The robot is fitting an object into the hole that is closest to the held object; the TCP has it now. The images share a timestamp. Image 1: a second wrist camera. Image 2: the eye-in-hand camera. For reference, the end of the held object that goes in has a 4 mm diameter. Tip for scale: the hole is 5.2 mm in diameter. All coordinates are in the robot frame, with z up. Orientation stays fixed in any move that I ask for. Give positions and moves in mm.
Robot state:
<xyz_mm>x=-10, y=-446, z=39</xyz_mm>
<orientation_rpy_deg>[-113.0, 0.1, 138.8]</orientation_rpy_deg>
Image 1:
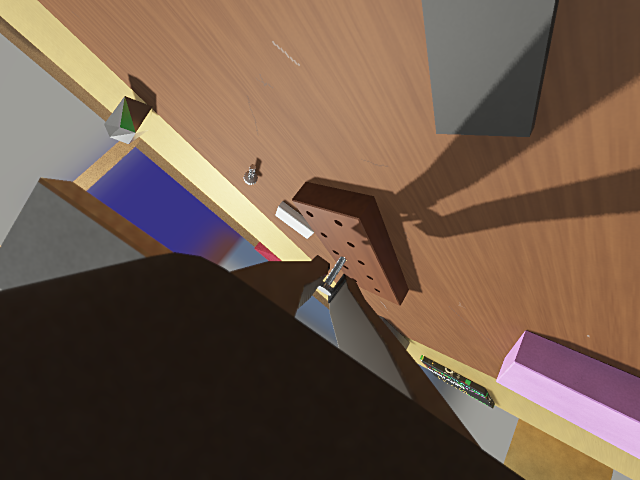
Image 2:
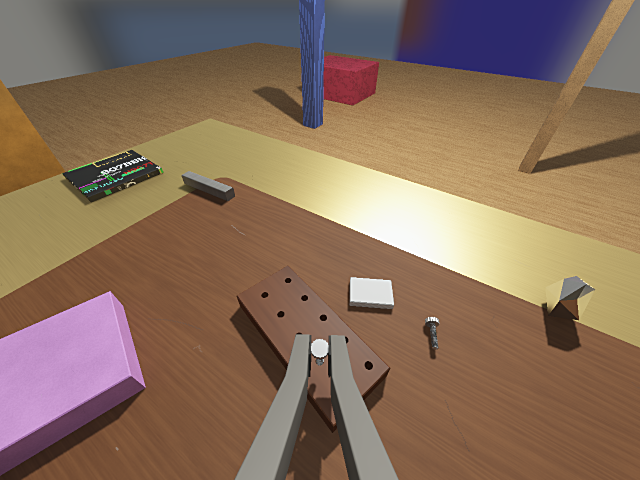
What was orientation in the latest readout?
[-113.0, 0.1, 138.8]
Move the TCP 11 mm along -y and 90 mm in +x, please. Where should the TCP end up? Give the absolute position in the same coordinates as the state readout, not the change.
x=80, y=-457, z=39
